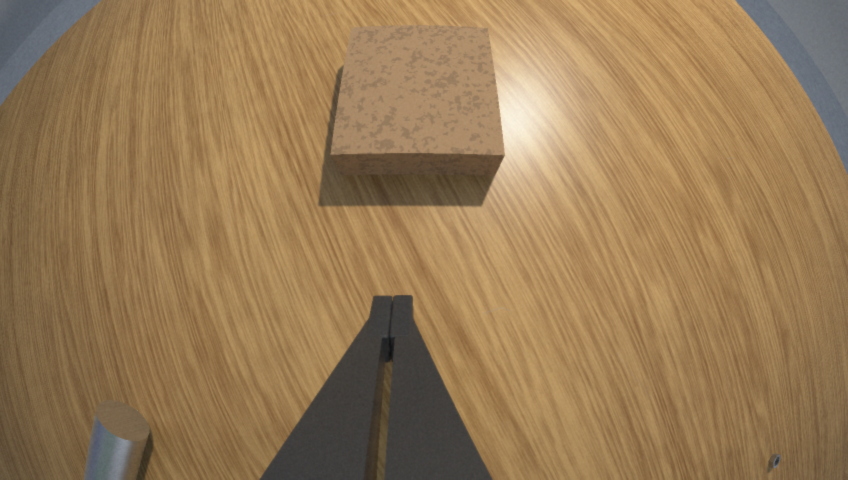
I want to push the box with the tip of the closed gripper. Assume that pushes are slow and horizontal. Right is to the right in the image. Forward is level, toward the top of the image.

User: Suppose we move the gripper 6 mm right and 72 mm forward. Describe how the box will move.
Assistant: It slides along with almost no turn.

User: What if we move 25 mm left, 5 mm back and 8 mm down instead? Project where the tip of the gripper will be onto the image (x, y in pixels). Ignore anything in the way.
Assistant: (335, 319)
